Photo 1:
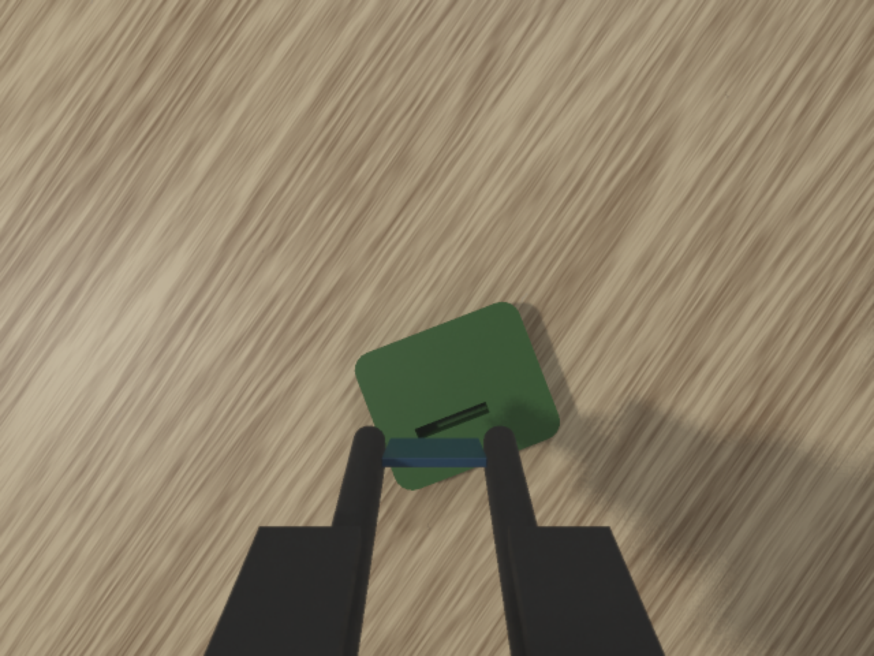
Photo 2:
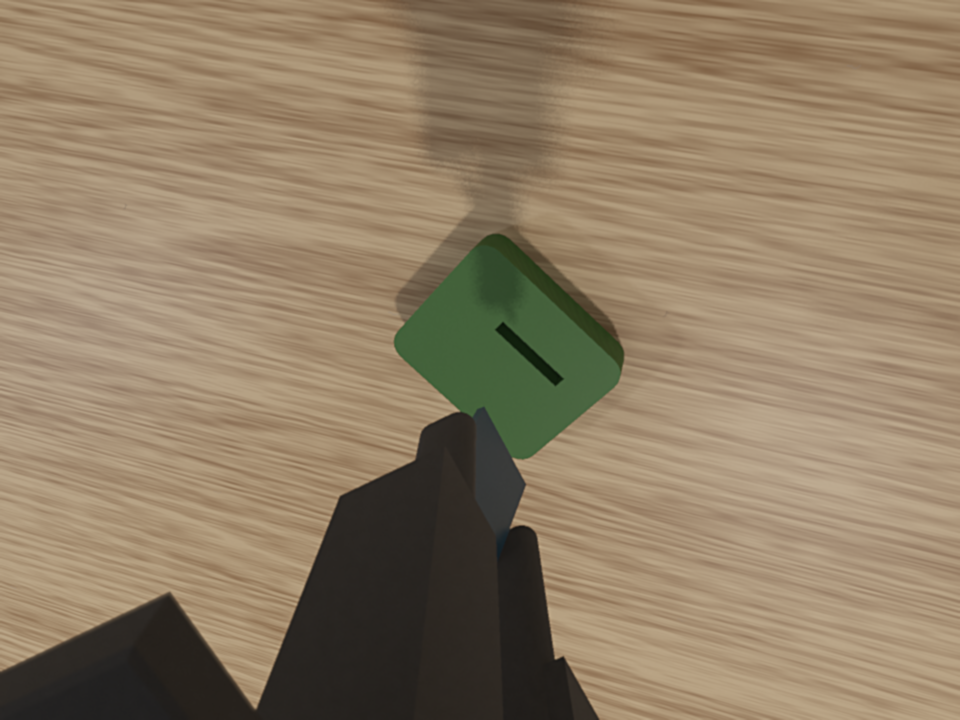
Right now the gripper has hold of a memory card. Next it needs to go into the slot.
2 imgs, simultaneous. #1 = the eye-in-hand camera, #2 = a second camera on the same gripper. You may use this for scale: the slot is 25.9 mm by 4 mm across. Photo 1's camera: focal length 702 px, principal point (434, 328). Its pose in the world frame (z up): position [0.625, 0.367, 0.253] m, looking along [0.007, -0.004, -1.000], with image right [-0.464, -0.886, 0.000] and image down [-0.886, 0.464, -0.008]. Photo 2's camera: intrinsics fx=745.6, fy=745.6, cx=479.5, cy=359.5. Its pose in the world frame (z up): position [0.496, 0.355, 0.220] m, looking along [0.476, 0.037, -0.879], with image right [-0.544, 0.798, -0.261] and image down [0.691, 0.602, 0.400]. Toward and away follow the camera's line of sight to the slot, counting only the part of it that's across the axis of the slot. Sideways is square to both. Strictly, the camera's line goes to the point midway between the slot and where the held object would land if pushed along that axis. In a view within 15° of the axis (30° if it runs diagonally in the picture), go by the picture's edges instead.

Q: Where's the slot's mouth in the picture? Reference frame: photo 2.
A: (529, 354)
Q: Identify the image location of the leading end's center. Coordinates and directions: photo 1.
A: (434, 441)
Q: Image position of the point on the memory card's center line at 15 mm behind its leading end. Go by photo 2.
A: (487, 478)
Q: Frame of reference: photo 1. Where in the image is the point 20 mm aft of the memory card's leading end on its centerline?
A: (434, 453)
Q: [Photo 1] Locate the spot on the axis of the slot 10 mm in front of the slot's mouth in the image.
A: (453, 424)
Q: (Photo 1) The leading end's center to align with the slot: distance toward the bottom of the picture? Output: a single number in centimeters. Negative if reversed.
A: 0.01
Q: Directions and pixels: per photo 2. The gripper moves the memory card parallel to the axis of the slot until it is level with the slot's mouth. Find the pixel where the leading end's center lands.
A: (537, 371)
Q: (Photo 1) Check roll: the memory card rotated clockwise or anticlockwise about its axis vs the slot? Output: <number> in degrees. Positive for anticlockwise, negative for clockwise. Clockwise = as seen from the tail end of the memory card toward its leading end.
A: -21
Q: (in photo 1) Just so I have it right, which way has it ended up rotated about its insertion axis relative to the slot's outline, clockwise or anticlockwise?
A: Clockwise
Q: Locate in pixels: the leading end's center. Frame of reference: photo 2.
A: (502, 446)
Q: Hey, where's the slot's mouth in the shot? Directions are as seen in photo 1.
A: (452, 420)
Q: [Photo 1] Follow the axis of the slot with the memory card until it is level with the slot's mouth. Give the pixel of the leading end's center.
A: (434, 420)
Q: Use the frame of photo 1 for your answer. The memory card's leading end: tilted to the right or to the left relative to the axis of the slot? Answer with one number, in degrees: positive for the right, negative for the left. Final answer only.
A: 0
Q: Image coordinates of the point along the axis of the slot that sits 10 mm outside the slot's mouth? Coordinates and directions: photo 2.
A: (522, 367)
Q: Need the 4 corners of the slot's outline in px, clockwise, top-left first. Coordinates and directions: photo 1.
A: (414, 429), (485, 401), (489, 412), (418, 440)
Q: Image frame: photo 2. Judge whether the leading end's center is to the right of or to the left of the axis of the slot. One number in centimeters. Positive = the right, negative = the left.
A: 0.45
